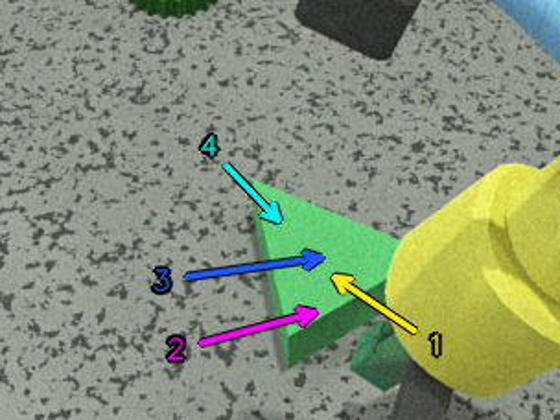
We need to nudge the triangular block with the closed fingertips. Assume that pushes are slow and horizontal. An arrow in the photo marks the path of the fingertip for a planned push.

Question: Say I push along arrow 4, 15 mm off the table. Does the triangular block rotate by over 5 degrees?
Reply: No.
